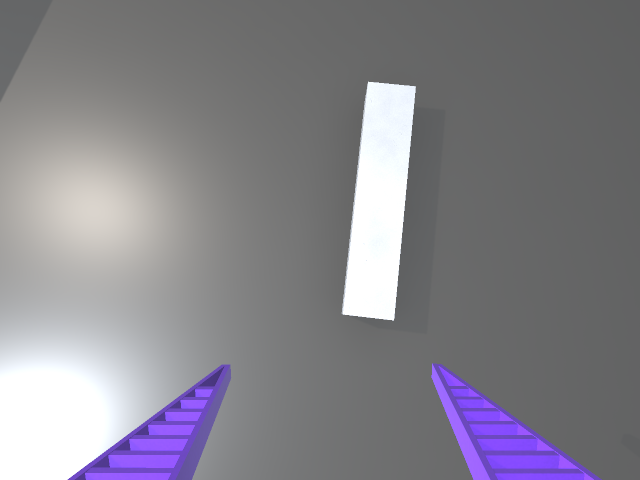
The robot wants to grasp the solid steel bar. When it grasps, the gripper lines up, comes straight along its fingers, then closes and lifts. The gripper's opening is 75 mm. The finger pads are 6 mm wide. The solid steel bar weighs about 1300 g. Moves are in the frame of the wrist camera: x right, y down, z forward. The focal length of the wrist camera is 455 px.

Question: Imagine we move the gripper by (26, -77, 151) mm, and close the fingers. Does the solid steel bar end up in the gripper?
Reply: Yes

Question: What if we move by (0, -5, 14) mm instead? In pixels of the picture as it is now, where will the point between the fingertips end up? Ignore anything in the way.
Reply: (330, 348)

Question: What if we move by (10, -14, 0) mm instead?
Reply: (358, 334)
